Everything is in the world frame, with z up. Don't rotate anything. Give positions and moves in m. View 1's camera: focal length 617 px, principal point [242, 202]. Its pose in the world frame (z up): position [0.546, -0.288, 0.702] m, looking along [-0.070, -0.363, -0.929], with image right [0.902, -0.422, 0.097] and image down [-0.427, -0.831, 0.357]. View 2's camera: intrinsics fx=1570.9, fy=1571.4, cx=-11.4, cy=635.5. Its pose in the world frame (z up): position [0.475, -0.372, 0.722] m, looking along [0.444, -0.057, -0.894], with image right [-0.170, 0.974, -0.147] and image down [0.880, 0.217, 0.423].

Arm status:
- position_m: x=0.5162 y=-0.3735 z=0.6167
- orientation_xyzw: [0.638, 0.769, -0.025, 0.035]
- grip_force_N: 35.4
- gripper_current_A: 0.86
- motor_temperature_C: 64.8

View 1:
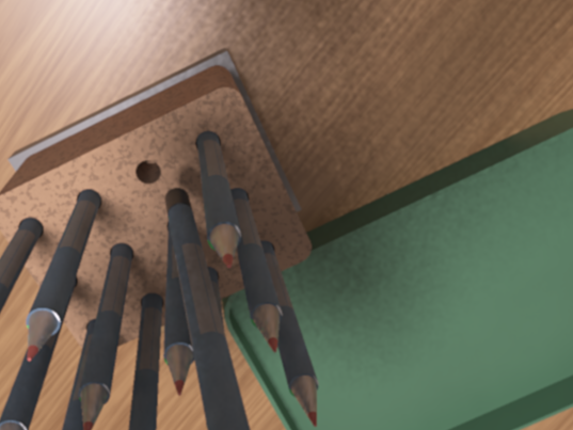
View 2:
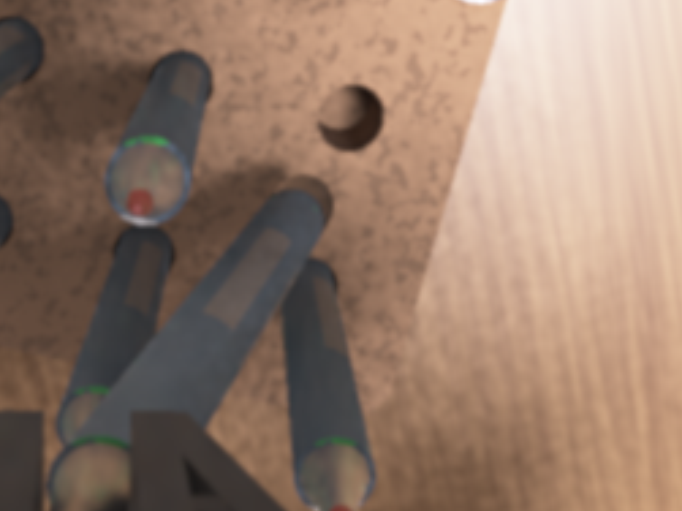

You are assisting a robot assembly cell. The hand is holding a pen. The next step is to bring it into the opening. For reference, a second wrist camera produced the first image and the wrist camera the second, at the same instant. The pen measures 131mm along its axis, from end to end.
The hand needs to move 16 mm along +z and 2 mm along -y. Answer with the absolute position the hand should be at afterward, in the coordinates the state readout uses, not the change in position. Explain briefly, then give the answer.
Now at x=0.5162 y=-0.3735 z=0.6167
Move by x=0.0000 y=-0.0020 z=0.0160
x: 0.5162 + 0.0000 = 0.5162
y: -0.3735 - 0.0020 = -0.3755
z: 0.6167 + 0.0160 = 0.6327
Answer: x=0.5162 y=-0.3755 z=0.6327
